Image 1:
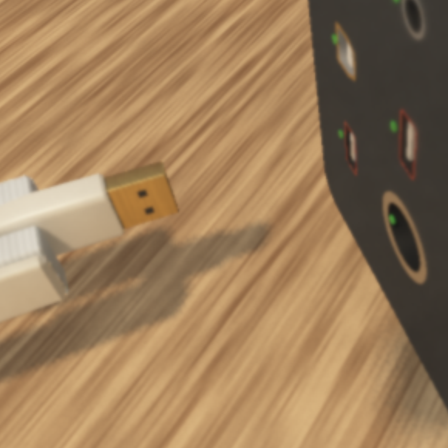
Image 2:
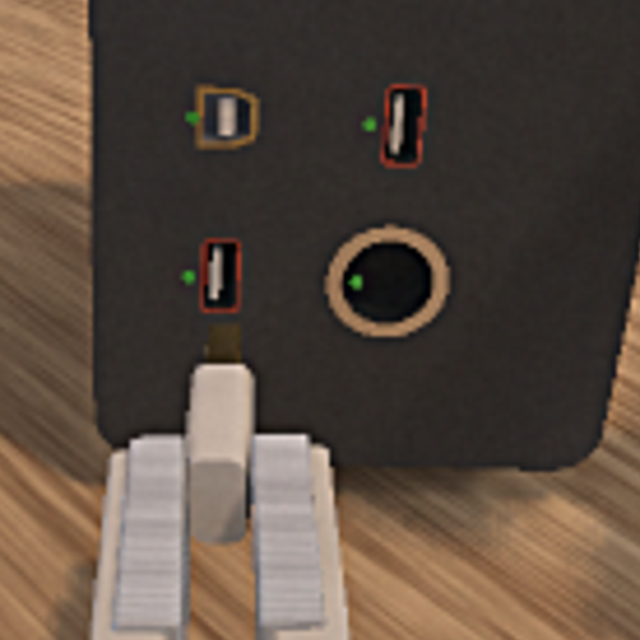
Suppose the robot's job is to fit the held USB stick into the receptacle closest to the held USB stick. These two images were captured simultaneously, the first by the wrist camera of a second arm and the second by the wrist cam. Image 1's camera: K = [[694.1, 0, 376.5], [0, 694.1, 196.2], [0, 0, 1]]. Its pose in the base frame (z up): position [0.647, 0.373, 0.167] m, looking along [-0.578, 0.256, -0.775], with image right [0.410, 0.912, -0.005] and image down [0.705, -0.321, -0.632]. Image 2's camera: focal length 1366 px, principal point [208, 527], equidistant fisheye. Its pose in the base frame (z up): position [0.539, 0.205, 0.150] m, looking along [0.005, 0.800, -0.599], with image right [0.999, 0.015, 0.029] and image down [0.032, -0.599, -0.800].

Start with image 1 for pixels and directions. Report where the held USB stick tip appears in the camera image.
[171, 186]

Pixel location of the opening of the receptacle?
[350, 149]

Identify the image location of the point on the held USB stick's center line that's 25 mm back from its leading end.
[49, 223]

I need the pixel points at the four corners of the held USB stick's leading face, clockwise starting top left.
[161, 160], [175, 198], [179, 212], [165, 174]

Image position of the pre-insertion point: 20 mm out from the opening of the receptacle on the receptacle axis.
[270, 176]

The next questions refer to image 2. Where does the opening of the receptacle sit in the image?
[221, 277]

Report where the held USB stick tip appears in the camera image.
[226, 362]

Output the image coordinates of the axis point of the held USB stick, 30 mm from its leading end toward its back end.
[218, 485]

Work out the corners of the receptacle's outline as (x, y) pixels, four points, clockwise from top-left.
[206, 242], [238, 243], [235, 310], [204, 310]

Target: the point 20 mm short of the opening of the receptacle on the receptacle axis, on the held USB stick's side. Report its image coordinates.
[221, 334]

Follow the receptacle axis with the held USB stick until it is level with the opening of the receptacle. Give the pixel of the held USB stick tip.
[224, 237]

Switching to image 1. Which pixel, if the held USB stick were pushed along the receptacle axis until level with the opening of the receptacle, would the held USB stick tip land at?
[350, 128]

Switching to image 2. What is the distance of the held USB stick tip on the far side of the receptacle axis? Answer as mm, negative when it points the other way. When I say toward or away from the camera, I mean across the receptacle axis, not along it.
-7.4

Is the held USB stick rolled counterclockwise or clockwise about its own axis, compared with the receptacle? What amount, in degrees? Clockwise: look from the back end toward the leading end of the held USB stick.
counterclockwise, 4 deg

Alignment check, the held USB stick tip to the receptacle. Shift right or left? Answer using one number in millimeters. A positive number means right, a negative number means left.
-0.7
